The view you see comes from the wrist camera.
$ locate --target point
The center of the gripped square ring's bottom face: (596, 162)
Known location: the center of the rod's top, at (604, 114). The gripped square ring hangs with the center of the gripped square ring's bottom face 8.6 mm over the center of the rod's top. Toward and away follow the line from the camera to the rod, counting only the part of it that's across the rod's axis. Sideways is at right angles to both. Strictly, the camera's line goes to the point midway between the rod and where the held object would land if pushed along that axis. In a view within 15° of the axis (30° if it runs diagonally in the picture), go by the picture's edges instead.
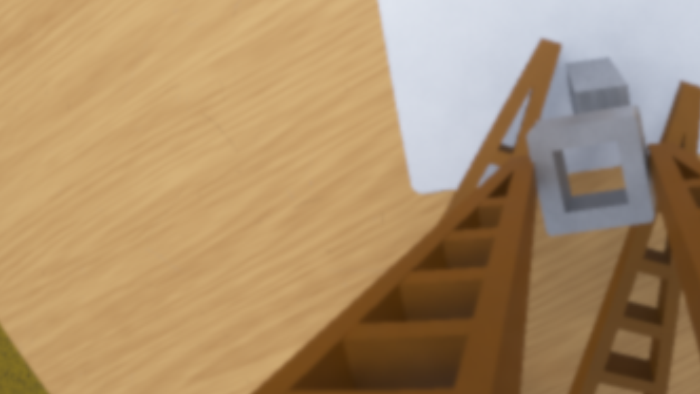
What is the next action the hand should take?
Swing the gripped square ring's tail end 10° right and 4° farther from the camera, pivoting on its leading end. Roll it 3° clockwise, as seen from its tail end. Move the gripped square ring 5 mm right and 6 mm closer to the camera. Then push it straight on.
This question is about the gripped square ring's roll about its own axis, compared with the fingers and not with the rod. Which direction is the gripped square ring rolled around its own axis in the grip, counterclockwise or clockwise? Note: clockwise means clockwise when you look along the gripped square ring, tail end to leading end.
Counterclockwise
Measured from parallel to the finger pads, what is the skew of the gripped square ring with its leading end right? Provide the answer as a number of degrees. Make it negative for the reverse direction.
8
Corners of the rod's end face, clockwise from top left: (574, 92), (627, 84), (634, 136), (581, 143)
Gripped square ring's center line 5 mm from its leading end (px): (593, 170)
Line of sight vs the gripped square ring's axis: 17°
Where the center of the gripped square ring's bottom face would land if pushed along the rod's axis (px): (592, 150)
